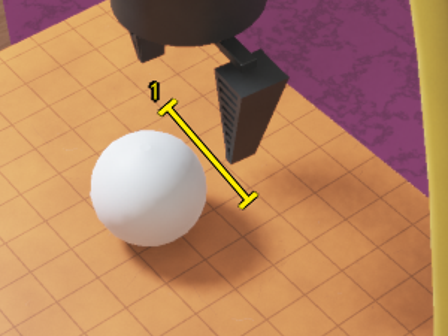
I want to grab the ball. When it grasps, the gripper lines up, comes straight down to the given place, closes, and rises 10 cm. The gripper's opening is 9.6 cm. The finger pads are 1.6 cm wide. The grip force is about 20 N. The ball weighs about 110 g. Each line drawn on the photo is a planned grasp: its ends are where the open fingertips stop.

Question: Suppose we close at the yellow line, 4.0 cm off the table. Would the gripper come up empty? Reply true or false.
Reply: true
